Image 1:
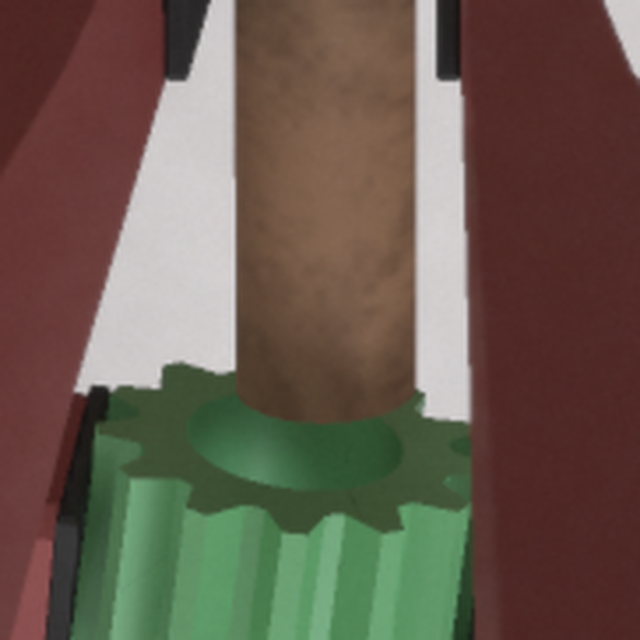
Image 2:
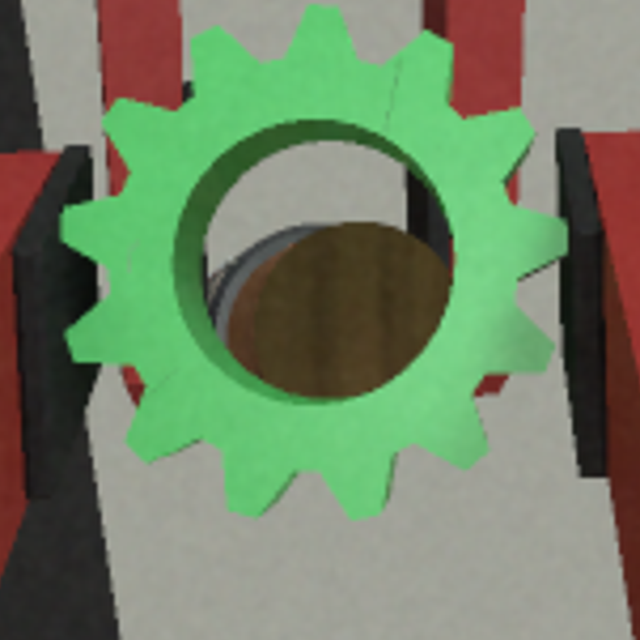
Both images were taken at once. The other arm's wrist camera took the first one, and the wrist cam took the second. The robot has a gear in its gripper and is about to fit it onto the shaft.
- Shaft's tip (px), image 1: (326, 385)
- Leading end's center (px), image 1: (295, 438)
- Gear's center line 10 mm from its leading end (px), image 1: (276, 577)
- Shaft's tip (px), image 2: (360, 328)
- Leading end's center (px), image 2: (328, 269)
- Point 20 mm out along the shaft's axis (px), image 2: (397, 321)
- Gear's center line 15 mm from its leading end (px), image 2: (316, 262)
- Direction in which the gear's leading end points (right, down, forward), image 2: [-0.03, 0.16, 0.99]
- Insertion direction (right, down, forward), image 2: [-0.16, 0.17, 0.97]
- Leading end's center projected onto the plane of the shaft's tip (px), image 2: (325, 270)
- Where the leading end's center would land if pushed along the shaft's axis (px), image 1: (295, 405)
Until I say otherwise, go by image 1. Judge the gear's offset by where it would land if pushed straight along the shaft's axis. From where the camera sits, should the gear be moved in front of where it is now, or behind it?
behind
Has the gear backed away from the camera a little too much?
No
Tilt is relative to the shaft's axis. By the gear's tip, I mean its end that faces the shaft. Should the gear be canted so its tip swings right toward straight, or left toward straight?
Left
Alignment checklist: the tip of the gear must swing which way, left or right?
left
